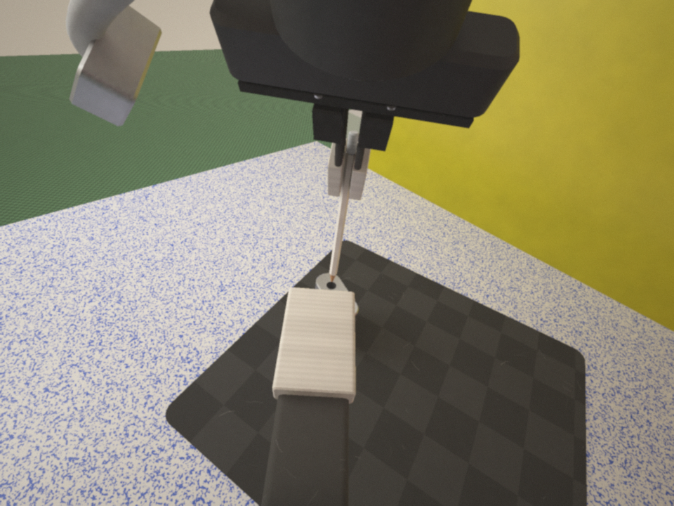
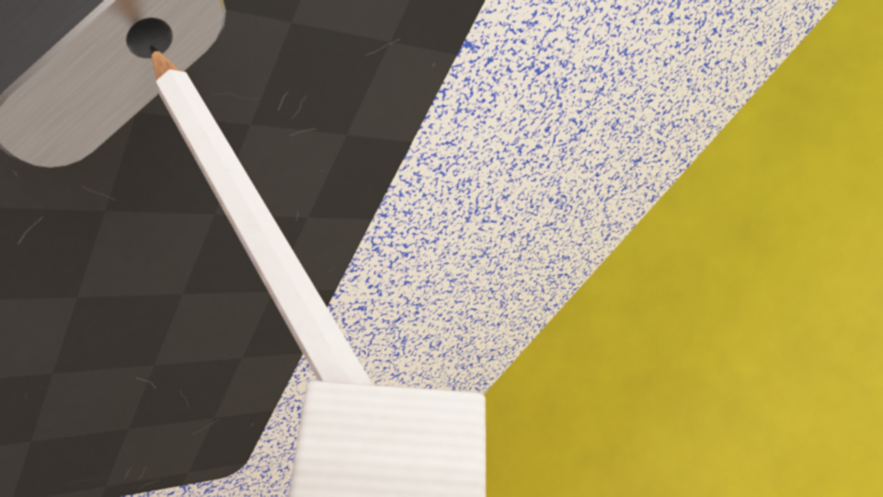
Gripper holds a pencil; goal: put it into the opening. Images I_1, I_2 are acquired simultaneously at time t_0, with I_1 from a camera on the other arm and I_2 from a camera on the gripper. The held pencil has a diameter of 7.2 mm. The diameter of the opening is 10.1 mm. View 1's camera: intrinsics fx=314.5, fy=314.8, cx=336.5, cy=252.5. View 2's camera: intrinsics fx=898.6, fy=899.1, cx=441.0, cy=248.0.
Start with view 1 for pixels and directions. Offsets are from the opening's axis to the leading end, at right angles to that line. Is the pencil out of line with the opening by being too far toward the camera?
Yes

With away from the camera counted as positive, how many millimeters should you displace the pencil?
0.6 mm
